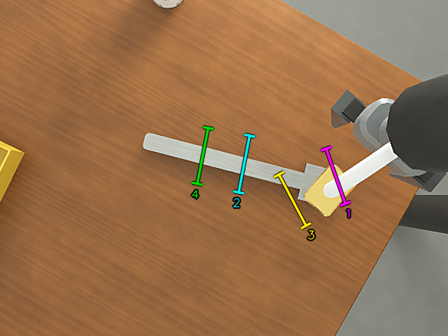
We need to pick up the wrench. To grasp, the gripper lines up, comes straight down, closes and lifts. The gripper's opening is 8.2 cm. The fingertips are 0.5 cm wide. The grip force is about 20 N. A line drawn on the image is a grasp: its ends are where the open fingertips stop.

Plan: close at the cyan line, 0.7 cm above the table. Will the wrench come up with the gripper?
Yes.
